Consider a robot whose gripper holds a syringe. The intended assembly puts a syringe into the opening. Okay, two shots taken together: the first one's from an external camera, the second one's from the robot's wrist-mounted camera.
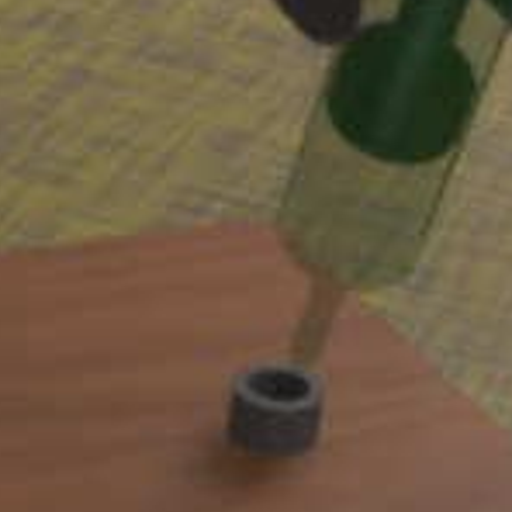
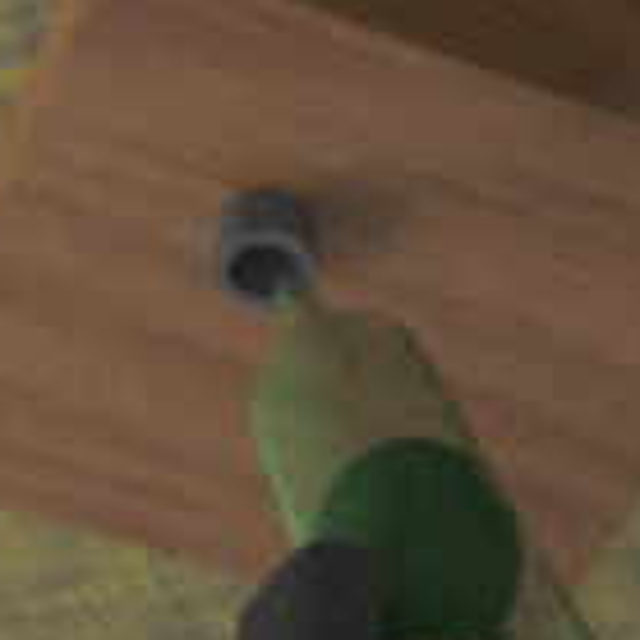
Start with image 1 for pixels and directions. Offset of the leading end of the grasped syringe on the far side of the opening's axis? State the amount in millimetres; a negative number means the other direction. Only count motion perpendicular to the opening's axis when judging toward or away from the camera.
-5.3
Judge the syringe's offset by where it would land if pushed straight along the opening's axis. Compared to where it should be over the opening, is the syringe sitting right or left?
right
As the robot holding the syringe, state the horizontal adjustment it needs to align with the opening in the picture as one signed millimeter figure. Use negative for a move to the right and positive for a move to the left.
+2.3 mm
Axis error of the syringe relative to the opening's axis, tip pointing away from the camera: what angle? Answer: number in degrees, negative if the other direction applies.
+22
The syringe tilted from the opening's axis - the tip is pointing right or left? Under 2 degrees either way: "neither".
left
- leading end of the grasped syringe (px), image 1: (302, 357)
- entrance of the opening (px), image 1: (279, 385)
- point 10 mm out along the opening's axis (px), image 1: (288, 310)
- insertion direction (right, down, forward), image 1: [-0.18, 0.87, 0.45]
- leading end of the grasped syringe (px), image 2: (291, 286)
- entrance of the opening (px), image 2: (264, 271)
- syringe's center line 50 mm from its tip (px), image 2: (436, 596)
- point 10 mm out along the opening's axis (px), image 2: (259, 346)
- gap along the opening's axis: 7.1 mm
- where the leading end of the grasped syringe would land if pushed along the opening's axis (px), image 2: (293, 235)
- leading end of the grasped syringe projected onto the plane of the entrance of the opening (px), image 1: (295, 410)
